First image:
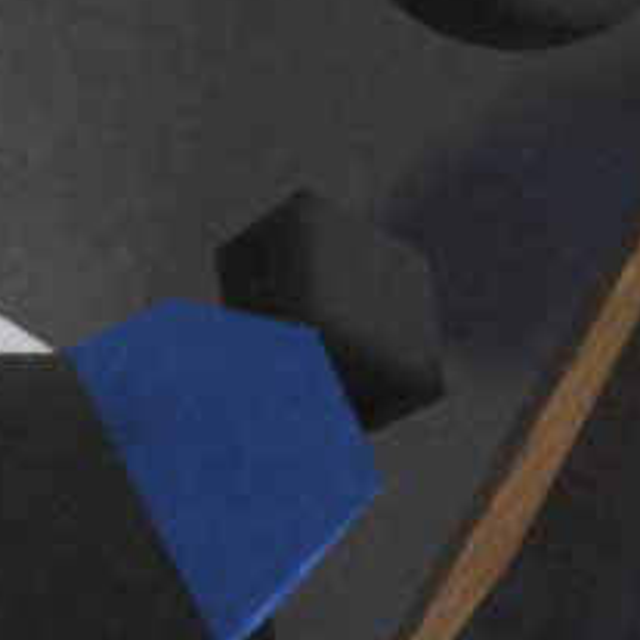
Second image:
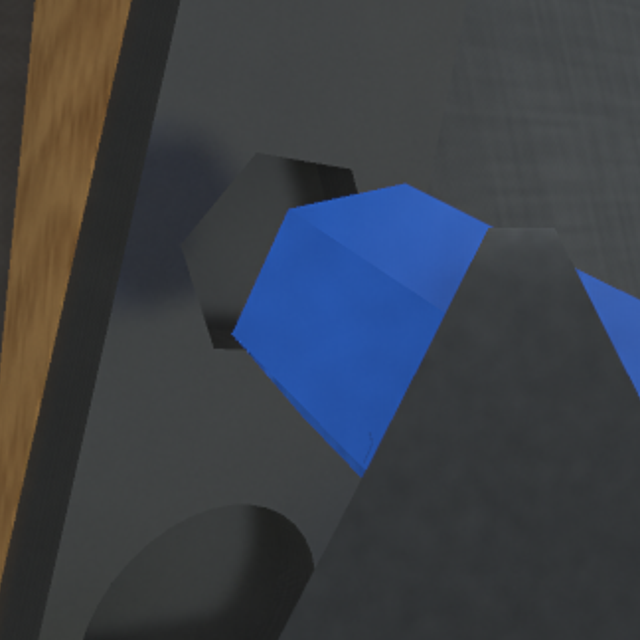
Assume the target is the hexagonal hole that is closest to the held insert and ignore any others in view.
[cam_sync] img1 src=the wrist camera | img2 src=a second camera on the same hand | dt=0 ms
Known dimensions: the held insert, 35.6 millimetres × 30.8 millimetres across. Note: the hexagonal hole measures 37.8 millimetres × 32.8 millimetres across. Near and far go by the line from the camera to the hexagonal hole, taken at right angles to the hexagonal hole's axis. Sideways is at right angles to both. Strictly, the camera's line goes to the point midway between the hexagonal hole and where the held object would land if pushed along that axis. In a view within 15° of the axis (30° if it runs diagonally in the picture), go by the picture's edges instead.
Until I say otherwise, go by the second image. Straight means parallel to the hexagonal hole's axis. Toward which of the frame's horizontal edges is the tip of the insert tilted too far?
Toward the top edge
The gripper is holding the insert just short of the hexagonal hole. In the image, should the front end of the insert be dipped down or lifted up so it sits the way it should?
down
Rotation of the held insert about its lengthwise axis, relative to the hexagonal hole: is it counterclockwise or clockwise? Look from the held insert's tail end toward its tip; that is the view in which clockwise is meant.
Counterclockwise
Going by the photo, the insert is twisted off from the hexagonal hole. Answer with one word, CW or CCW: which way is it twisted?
CCW
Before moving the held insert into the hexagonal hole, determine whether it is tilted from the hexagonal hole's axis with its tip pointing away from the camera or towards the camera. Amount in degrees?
Away, 1°
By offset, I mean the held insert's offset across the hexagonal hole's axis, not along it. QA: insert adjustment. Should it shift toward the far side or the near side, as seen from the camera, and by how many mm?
Far side, 6.2 mm
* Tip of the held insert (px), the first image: (234, 438)
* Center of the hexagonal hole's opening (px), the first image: (322, 320)
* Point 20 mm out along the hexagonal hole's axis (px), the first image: (243, 372)
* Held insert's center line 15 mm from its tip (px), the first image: (167, 488)
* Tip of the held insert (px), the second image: (354, 298)
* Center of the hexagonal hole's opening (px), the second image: (285, 255)
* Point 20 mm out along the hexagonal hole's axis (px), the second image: (348, 281)
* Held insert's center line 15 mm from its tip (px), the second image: (408, 338)
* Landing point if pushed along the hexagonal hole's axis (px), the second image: (250, 253)
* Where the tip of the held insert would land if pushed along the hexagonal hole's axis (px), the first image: (364, 344)
